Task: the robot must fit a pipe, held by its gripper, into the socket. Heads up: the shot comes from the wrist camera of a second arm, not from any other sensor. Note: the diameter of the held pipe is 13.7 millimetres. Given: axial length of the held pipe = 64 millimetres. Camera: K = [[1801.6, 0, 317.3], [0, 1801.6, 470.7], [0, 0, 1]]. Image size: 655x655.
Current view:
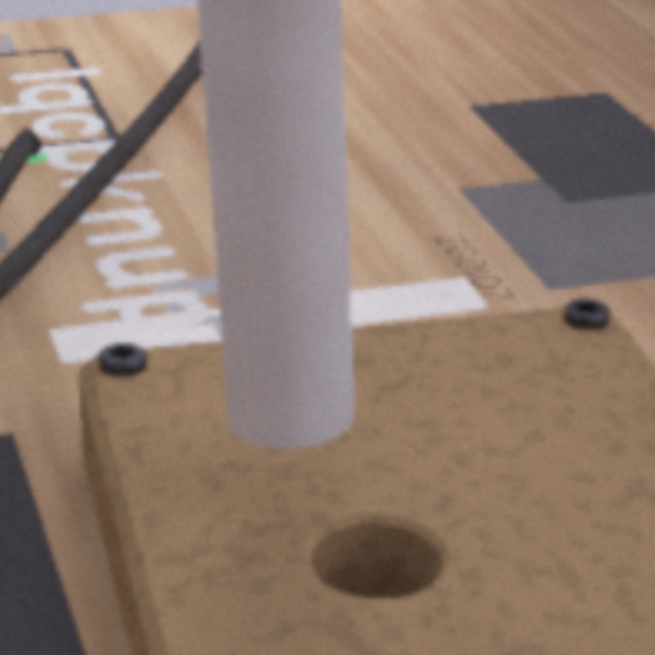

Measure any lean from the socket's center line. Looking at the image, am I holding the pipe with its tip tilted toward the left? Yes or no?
No
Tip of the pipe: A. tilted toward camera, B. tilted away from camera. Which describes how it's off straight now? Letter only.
A
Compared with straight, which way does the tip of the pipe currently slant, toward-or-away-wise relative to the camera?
Toward the camera
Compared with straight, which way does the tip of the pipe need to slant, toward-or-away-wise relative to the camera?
Away from the camera
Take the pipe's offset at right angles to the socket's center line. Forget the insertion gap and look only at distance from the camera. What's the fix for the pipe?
Move it toward the camera.
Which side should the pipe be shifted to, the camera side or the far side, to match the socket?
The camera side, 10.0 mm.
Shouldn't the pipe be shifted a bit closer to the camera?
Yes
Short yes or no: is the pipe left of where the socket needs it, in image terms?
Yes
